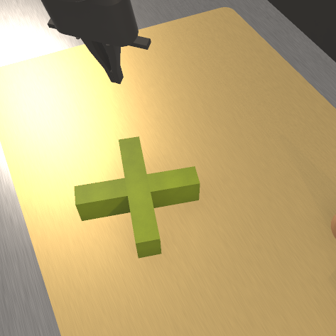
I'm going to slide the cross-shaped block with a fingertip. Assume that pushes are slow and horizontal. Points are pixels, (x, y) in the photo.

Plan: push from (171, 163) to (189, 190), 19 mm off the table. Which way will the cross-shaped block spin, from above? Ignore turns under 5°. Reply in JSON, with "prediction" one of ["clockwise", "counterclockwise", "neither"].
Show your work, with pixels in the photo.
In the photo, it goes mostly down.
The center of mass is at (138, 193).
The push's line passes right of the center of mass.
Pushing down, right of the center of mass, turns it clockwise.
Answer: {"prediction": "clockwise"}
